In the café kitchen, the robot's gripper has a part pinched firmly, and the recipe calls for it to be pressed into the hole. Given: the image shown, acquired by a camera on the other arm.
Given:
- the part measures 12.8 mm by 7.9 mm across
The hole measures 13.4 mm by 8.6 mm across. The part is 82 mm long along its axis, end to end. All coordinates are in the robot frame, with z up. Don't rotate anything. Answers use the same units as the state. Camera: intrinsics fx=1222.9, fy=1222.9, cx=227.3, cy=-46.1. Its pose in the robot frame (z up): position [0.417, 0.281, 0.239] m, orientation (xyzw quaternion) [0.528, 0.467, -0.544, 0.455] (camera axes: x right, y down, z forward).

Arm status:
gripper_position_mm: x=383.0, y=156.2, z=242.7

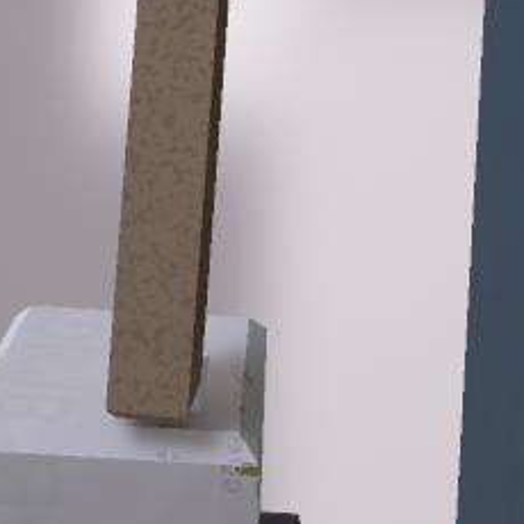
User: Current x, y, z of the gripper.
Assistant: x=383.0, y=156.2, z=242.7
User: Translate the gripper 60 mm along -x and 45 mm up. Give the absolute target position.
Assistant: x=323.0, y=156.2, z=287.7
